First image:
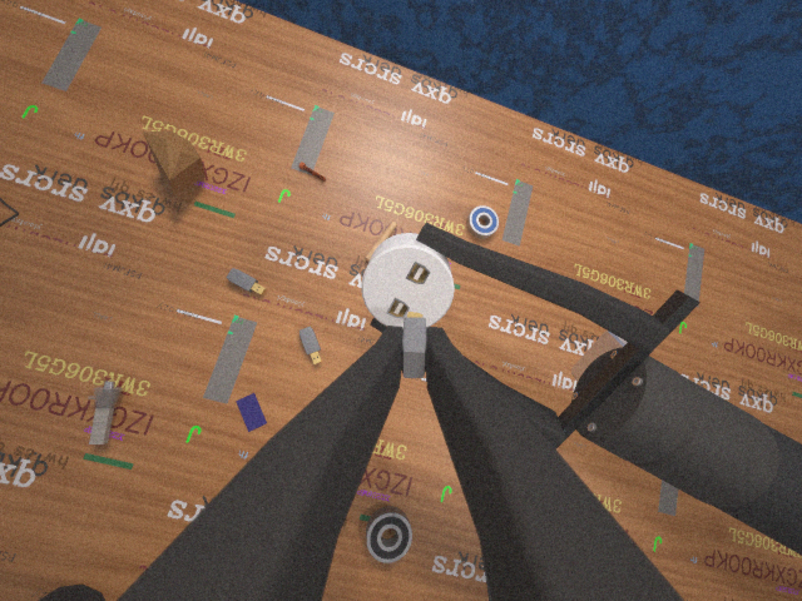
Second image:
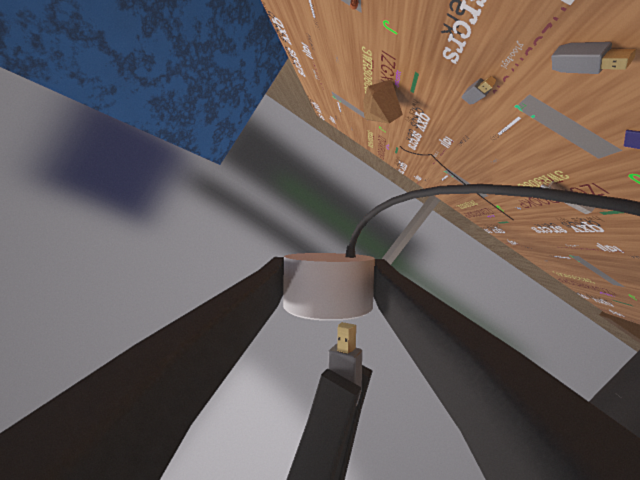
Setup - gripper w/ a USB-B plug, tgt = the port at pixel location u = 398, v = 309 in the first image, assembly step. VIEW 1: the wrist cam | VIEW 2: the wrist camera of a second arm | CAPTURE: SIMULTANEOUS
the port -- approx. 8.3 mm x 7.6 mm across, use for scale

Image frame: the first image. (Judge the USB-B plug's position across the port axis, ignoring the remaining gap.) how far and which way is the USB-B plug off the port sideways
9 mm right
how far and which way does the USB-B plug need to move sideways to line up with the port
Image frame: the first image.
9 mm left
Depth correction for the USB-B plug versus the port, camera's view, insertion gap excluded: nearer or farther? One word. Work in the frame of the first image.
nearer
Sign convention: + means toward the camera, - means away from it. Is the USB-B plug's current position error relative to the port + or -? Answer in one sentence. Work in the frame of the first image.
The error is -.
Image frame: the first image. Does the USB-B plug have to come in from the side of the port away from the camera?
Yes
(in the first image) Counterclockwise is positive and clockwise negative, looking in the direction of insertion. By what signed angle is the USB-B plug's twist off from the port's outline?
+27°
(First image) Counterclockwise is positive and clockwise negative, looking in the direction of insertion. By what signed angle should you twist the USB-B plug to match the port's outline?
-27°
